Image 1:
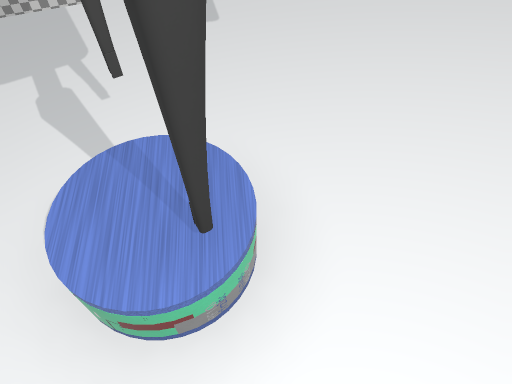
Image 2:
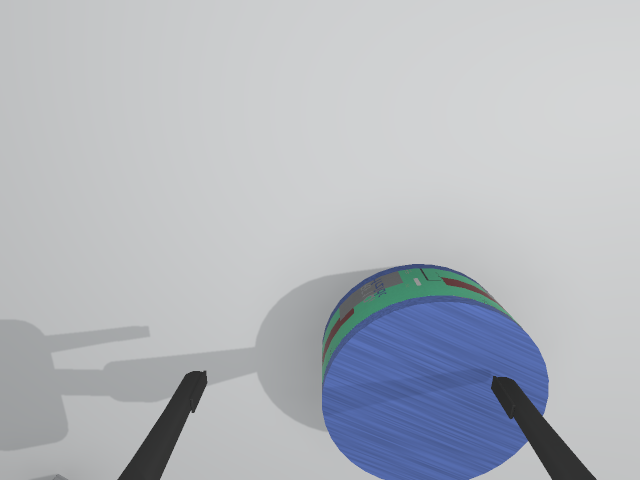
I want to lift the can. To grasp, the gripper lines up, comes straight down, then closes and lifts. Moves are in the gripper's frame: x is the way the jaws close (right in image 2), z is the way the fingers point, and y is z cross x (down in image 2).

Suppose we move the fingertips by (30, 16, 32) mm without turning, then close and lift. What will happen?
It's held firmly, and lifts cleanly.
